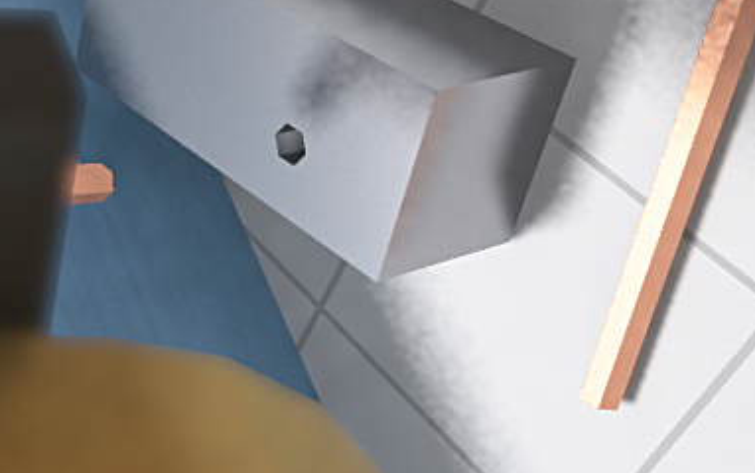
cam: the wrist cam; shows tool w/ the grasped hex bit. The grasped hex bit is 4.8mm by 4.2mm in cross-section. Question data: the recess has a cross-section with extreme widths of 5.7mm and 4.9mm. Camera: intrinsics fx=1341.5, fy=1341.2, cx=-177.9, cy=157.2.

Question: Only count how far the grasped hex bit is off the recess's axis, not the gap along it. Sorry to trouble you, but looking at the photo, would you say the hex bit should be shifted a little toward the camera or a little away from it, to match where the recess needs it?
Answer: toward
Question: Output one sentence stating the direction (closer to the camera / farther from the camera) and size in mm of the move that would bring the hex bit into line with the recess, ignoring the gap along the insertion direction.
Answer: Move it 5 mm closer to the camera.
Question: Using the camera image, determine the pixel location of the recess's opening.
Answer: [290, 144]
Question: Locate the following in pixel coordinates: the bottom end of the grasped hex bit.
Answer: [103, 182]
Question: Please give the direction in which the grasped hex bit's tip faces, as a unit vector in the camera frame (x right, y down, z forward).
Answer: [0.88, -0.05, 0.48]
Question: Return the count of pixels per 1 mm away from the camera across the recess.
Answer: 5.5
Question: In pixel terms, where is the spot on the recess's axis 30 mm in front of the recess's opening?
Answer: [102, 189]
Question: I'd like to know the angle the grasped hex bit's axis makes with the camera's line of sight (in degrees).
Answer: 50
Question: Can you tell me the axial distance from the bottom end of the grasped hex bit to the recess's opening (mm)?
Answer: 26
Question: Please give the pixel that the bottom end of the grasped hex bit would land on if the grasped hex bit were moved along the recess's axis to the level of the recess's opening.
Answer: [262, 144]
